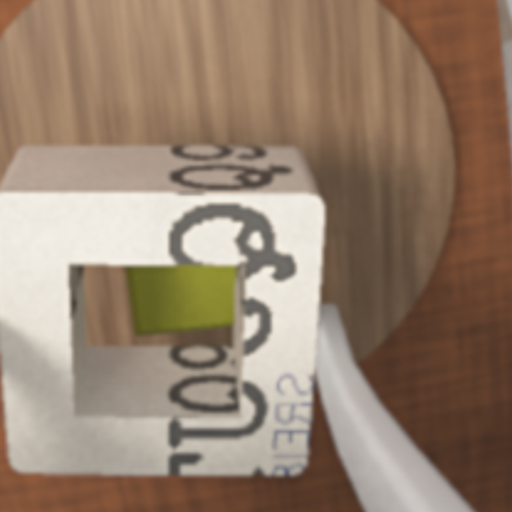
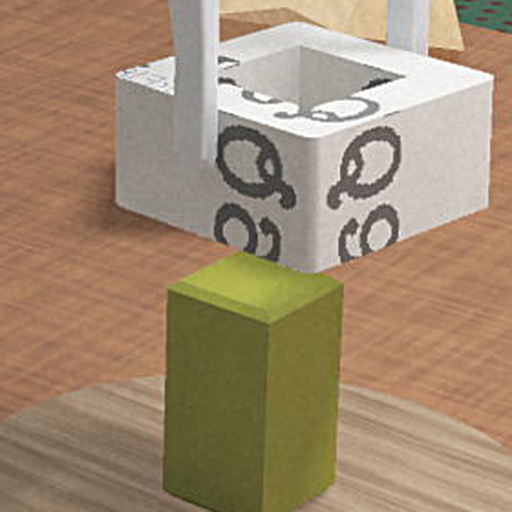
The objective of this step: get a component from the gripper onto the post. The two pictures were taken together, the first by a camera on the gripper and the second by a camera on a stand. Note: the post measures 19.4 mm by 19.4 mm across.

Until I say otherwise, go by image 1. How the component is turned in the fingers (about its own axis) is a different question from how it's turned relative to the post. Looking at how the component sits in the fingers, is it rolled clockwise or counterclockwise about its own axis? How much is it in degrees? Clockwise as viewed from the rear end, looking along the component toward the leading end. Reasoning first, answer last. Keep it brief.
Across its leading end, its midline runs from (21, 278) to (298, 279)
Square in the fingers, that would run from (21, 273) to (298, 284)
So it's rolled about 2° counterclockwise
Answer: counterclockwise, 2°
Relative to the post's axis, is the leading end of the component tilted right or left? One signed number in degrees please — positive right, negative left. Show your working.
Leading end at (159, 279)
20 mm back along its center line: (157, 341)
If it were straight, that would be at (158, 336)
The difference has a component of 1.7 px left
At about 7.72 px/mm, that's 1.7 / 7.72 = 0.2 mm
Its rear end leans asin(0.2 / 20) = 1° that way, so its leading end points right
Answer: 1
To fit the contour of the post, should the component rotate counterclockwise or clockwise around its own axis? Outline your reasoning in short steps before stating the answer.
Across its leading end, its midline runs from (21, 278) to (298, 279)
Matched to the post, that would run from (23, 293) to (298, 264)
So it's rolled about 7° clockwise
Answer: counterclockwise
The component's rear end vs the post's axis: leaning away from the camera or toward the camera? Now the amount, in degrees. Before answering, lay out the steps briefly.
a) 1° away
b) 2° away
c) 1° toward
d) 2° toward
If it were straight, the component would be seen about 22° from end-on
It's seen about 24° from end-on
Its rear end leans 24 - 22 = 2° away from the camera, so its leading end points toward the camera
Answer: b
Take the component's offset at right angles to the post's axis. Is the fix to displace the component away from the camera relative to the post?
Yes
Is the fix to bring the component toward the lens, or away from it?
Away from the lens, 5.1 mm.
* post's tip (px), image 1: (186, 279)
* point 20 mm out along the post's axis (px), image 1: (189, 331)
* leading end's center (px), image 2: (301, 205)
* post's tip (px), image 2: (256, 278)
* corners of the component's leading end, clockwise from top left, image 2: (110, 204), (293, 142), (493, 206), (310, 276)
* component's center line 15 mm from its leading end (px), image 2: (303, 111)
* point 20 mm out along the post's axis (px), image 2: (260, 157)
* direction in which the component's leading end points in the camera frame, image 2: [0.00, 0.96, 0.28]
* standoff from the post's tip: 12.5 mm
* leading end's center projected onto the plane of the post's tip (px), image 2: (298, 281)
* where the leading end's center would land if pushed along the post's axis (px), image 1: (160, 249)
